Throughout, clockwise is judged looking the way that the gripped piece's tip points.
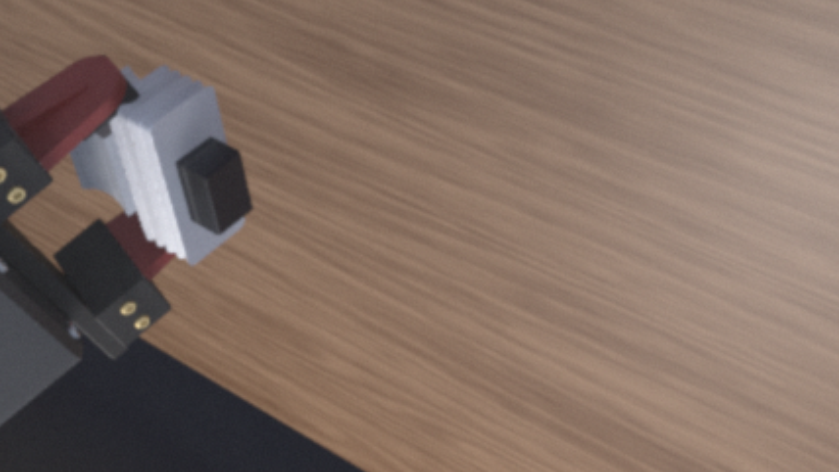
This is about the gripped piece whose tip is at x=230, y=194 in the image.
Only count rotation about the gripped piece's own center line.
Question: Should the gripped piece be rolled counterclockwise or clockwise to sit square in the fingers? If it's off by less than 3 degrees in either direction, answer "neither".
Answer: clockwise
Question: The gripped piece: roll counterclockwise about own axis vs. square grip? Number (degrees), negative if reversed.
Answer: 18
